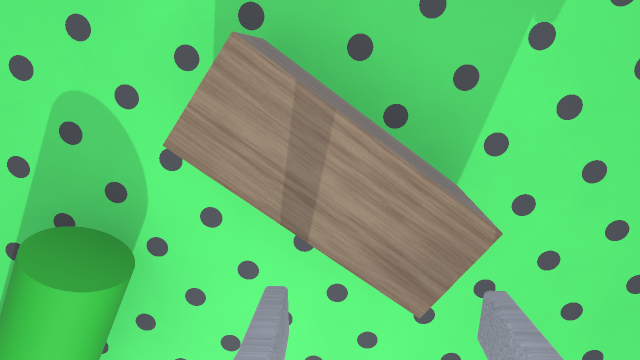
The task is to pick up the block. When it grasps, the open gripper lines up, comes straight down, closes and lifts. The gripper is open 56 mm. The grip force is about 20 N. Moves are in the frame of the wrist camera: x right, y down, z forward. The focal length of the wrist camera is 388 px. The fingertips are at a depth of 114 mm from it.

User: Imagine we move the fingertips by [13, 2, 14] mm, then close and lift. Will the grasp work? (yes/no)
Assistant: no

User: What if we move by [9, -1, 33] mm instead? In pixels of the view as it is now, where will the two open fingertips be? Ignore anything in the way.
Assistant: [320, 279] and [468, 282]

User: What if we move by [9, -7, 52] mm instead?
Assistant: [318, 253] and [450, 256]

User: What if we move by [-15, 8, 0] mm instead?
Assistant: [236, 339] and [427, 344]

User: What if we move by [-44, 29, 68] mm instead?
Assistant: [206, 325] and [324, 328]

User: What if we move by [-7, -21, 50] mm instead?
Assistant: [281, 223] and [414, 225]

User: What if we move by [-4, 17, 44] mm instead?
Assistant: [287, 316] and [425, 319]

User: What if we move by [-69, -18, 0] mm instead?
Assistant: [56, 252] and [244, 255]
